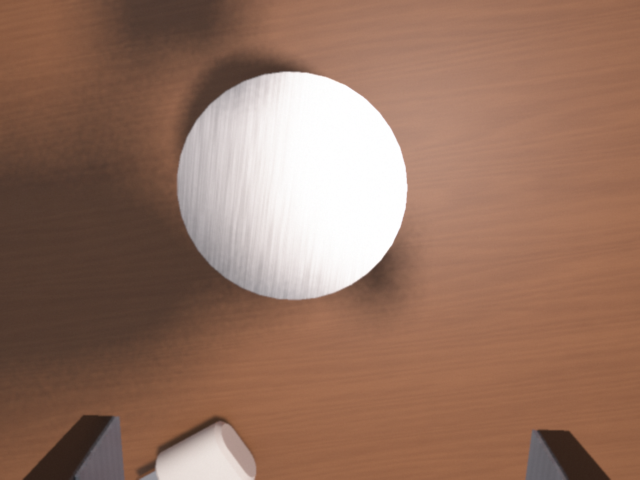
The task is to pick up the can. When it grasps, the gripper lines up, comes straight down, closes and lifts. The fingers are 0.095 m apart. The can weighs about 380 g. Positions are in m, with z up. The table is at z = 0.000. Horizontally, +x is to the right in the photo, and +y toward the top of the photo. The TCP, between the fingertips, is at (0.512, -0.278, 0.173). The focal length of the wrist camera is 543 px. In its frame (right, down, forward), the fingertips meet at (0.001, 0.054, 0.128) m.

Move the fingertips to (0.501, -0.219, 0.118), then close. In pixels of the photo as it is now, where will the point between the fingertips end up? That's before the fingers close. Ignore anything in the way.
(292, 186)

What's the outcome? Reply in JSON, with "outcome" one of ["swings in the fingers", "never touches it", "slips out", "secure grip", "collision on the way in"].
{"outcome": "never touches it"}

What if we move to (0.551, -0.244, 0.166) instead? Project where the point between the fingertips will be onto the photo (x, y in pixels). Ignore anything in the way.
(496, 325)

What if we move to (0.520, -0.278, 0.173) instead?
(358, 467)

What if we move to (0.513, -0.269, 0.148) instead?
(328, 380)

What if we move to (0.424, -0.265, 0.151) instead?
(3, 369)

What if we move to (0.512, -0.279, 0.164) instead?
(323, 450)

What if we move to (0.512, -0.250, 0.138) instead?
(325, 305)
